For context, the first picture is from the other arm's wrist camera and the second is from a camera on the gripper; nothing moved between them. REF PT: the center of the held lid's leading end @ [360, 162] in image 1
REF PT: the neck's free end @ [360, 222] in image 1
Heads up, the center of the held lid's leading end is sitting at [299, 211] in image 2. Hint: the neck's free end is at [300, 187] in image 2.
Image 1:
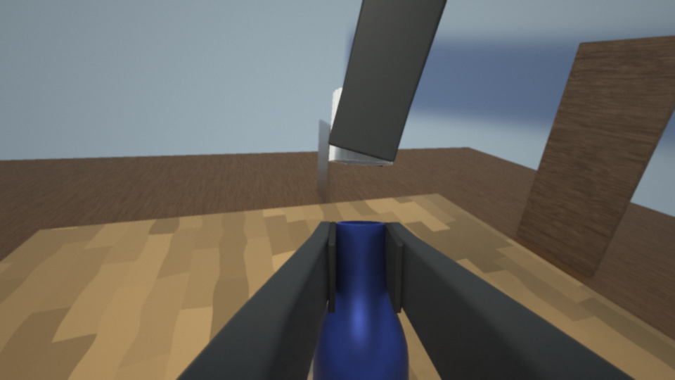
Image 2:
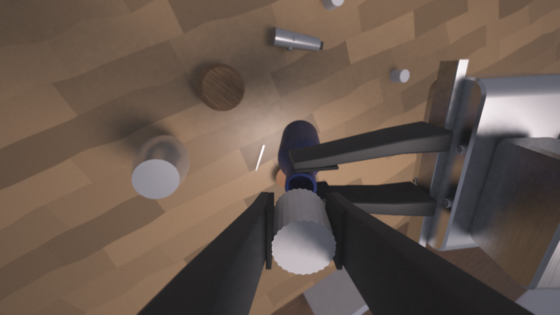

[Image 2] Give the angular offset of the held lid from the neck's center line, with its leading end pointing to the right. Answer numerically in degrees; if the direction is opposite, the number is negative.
-4

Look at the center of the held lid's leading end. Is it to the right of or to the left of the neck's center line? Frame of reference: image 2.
left

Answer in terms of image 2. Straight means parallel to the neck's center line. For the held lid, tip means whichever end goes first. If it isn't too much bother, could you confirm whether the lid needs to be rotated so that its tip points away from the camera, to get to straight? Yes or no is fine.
No

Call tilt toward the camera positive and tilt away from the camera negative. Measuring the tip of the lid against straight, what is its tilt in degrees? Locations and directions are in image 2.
-3°
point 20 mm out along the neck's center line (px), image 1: [360, 167]
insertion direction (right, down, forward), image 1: [-0.01, 1.00, -0.06]
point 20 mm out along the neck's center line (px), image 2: [300, 208]
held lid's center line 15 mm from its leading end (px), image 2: [301, 231]
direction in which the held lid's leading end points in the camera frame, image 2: [0.01, -0.30, 0.96]
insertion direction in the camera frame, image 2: [0.07, -0.35, 0.93]
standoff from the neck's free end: 22.0 mm
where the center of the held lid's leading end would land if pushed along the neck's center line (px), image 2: [299, 187]
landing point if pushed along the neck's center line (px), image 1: [360, 222]

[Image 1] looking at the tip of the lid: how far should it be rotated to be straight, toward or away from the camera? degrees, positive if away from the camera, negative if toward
-3°

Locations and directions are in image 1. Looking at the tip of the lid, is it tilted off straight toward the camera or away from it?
Away
